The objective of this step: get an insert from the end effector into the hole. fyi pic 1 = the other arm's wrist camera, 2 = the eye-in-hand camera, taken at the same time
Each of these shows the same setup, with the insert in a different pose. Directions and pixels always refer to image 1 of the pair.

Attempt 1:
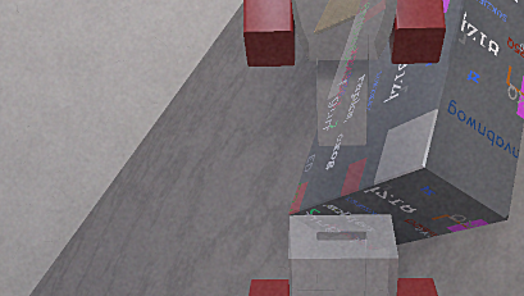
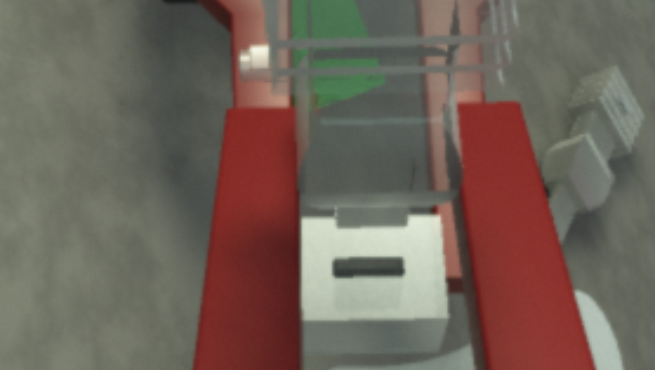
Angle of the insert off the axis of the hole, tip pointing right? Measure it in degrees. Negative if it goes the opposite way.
0
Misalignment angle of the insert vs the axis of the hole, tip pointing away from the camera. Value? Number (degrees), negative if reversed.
0
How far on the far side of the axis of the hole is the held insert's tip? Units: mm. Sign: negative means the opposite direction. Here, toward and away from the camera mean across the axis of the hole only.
0
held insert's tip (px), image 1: (342, 143)

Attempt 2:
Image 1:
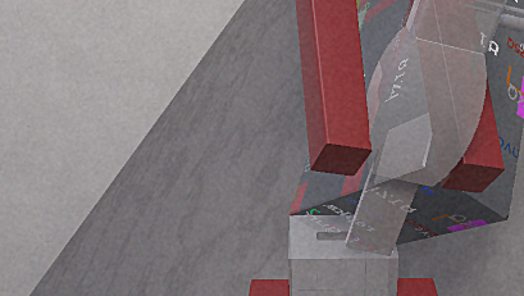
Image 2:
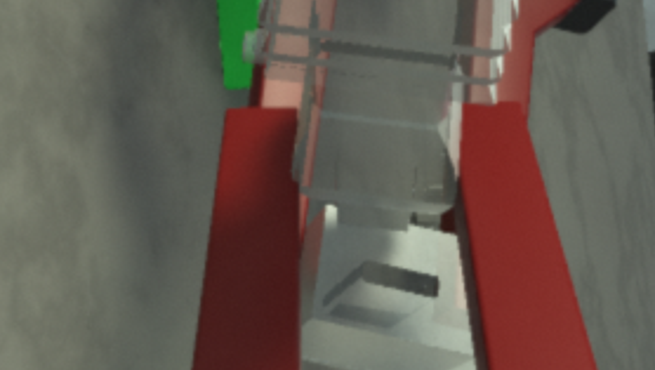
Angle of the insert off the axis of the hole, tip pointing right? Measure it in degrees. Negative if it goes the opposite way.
-16
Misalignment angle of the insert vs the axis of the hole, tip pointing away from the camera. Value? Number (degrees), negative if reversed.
-3
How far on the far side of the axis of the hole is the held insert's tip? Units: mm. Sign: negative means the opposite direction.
-6
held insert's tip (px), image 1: (367, 249)
